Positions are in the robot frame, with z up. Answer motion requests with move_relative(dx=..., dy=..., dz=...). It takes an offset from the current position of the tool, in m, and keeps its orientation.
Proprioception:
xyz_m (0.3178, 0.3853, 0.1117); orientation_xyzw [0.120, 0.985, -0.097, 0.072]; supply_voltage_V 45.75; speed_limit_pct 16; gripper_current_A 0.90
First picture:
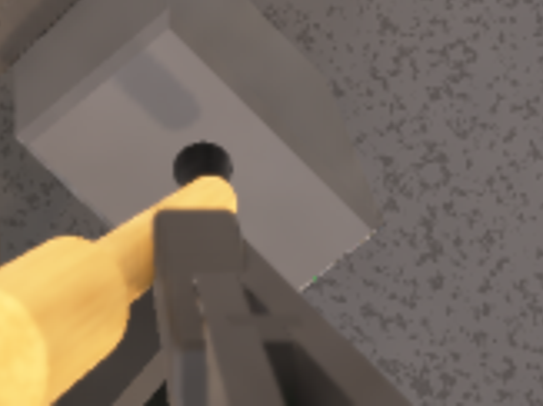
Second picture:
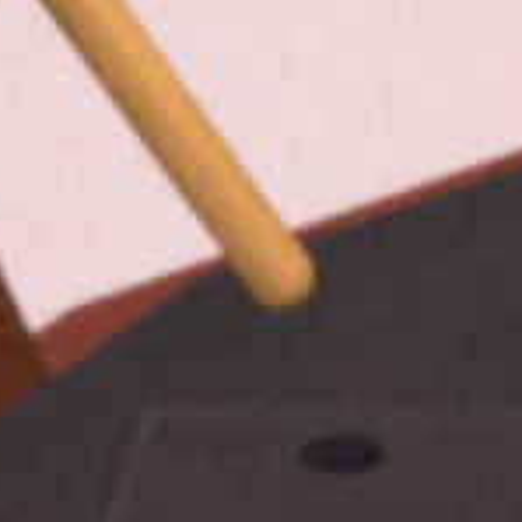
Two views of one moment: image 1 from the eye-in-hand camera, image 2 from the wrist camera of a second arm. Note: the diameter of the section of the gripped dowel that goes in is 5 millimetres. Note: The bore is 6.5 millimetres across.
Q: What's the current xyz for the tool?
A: (0.3178, 0.3853, 0.1117)
